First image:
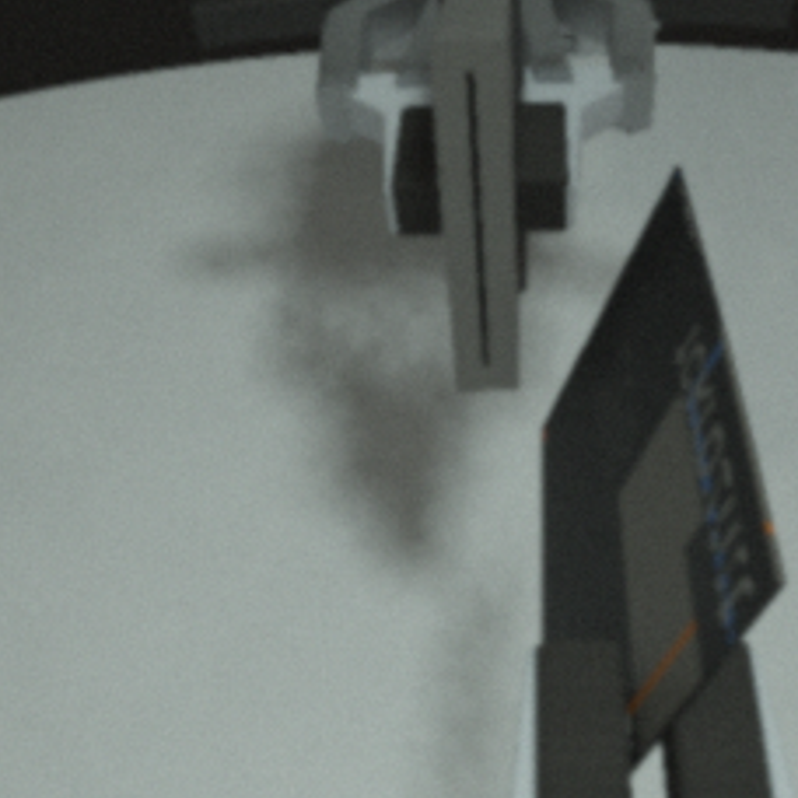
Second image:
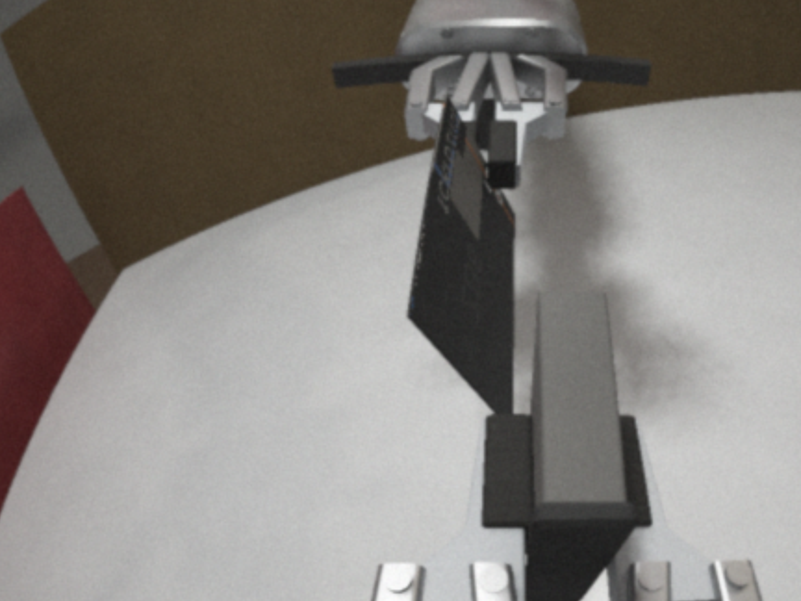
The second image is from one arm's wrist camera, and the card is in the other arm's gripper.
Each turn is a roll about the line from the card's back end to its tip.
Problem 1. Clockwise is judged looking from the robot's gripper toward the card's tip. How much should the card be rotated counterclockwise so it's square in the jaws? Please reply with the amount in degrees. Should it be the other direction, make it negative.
+22.1
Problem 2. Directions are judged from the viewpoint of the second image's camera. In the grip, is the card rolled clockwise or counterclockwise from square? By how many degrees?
Counterclockwise, 22.1 degrees
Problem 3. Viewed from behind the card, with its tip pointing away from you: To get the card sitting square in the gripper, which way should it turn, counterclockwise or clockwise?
Counterclockwise
